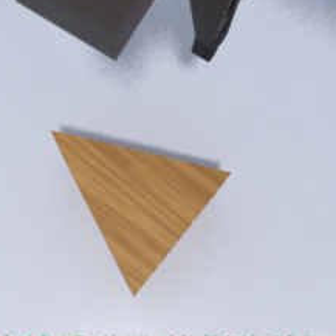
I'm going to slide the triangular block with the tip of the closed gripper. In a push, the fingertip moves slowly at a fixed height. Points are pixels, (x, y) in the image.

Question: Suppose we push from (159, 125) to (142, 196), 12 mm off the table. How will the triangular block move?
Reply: It slides along with almost no turn.
